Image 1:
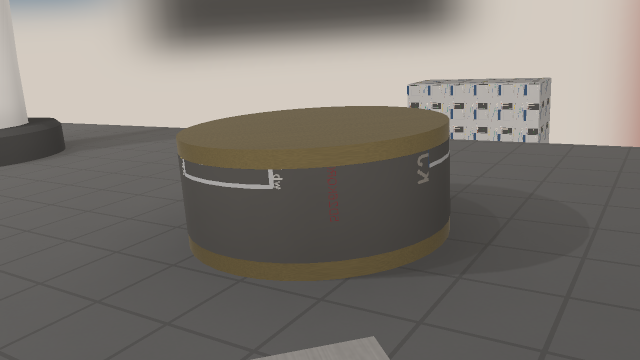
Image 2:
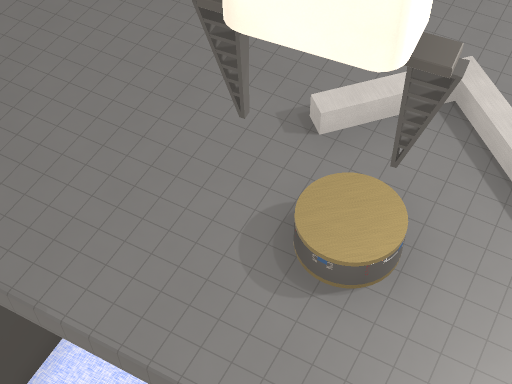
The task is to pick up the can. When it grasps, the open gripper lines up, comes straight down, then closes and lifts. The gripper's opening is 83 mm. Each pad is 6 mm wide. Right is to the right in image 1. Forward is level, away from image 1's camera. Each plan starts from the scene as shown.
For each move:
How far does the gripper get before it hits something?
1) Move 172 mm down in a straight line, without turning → All the way
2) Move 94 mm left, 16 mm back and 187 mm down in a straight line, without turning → About 179 mm
